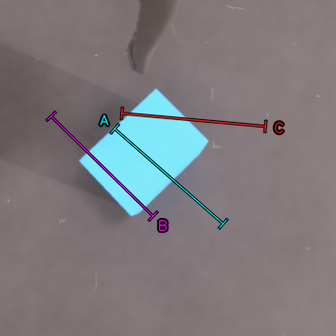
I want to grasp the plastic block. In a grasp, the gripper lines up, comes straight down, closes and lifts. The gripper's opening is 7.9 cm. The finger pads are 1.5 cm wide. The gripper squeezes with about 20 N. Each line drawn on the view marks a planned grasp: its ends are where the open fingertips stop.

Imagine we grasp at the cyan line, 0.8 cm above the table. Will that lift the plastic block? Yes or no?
Yes
